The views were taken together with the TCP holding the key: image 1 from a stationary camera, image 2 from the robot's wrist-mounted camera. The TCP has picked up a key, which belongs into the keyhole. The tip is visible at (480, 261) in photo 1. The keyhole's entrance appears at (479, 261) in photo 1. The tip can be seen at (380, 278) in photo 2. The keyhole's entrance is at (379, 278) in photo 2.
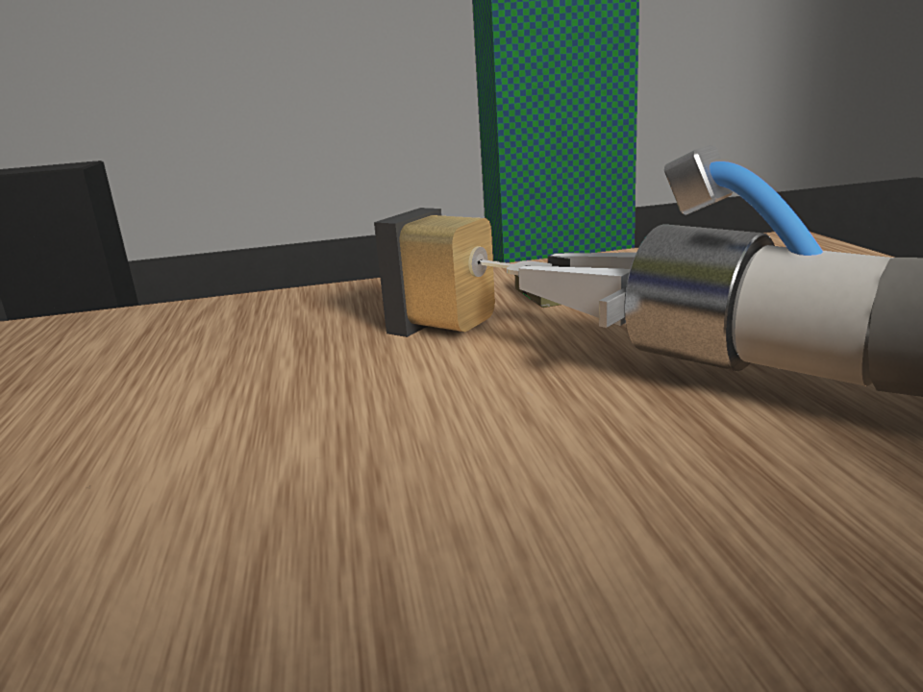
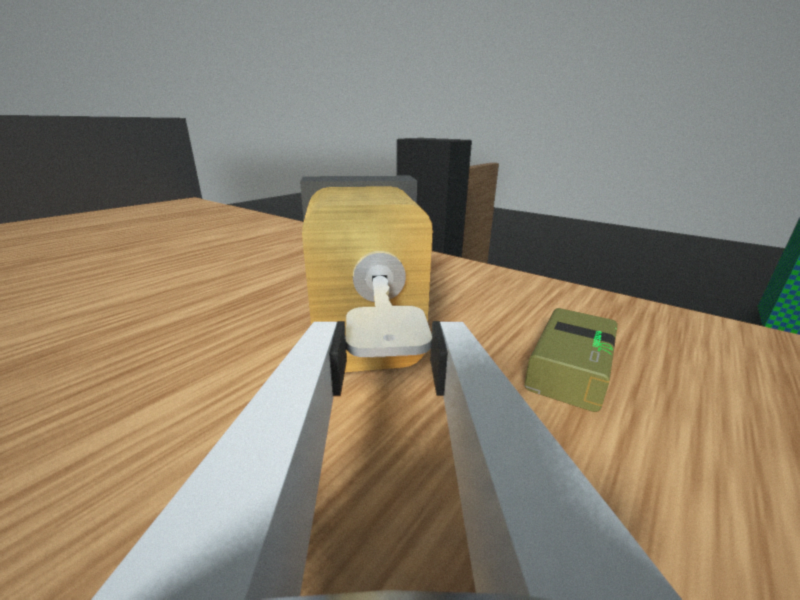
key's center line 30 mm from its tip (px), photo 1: (512, 266)
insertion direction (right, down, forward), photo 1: [-0.83, -0.15, 0.53]
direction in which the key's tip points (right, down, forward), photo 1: [-0.80, -0.18, 0.57]
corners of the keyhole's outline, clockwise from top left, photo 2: (371, 275), (387, 274), (387, 280), (371, 281)
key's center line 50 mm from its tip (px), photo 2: (388, 336)
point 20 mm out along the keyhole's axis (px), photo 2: (385, 296)
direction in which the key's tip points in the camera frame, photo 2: [-0.10, -0.45, 0.89]
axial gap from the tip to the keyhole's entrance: 0.000 m
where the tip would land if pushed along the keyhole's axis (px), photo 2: (379, 278)
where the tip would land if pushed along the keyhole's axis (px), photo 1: (480, 261)
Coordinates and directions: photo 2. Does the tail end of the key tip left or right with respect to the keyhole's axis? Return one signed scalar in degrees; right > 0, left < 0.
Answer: -3
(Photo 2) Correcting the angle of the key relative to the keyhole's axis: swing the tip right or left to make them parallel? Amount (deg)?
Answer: left, 3°
